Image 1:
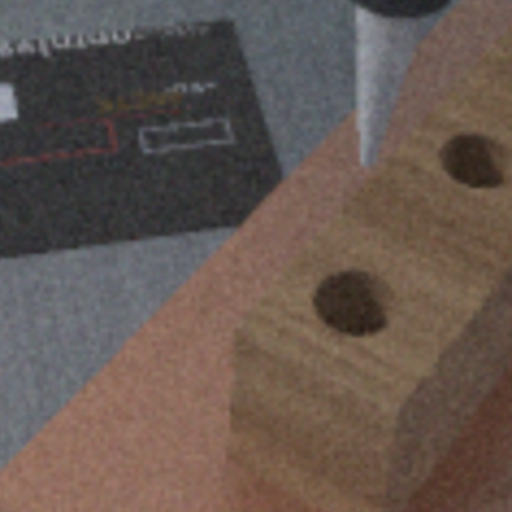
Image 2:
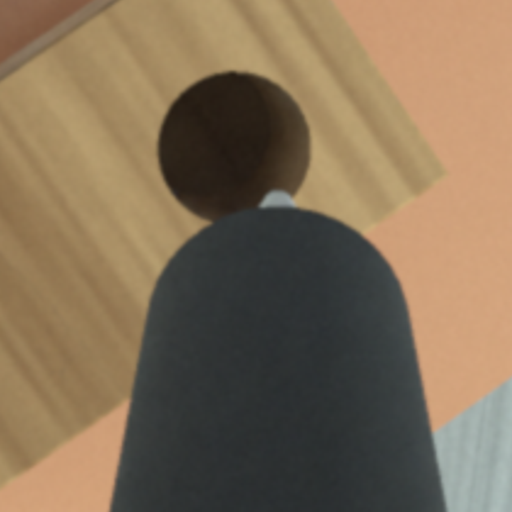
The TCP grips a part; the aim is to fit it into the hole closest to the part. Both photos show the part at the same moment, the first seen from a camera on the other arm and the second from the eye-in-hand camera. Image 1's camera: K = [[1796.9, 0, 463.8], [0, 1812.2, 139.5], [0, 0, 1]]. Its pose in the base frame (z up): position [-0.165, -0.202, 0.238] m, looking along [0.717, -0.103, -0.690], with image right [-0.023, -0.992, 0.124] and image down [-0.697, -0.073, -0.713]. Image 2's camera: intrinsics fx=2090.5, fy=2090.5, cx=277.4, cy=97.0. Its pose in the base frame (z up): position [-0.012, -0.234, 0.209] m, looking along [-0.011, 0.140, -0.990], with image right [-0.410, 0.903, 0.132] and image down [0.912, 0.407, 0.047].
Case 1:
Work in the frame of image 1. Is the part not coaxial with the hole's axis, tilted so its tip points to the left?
Yes

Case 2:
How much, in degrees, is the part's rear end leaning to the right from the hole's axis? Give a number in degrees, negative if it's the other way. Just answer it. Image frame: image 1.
2

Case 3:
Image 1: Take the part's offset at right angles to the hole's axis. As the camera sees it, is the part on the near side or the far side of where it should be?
the far side

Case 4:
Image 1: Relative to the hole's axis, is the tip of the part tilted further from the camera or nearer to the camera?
Nearer
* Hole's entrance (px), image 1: (355, 302)
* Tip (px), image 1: (366, 163)
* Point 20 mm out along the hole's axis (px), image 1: (369, 197)
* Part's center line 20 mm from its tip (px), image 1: (389, 20)
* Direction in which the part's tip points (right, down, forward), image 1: [-0.16, 0.84, 0.52]
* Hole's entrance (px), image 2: (234, 148)
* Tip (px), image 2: (277, 204)
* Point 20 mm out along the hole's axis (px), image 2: (269, 170)
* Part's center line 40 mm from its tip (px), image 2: (277, 452)
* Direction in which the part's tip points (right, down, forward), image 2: [0.00, -0.22, 0.98]
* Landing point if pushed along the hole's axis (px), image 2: (234, 172)
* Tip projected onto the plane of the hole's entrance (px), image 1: (351, 293)

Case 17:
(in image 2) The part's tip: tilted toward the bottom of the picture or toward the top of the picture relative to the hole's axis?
Up

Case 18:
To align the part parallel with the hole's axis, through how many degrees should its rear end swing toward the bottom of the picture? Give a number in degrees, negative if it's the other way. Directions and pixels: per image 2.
-10

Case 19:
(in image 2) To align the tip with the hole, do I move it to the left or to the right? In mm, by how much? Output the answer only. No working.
0.0 mm
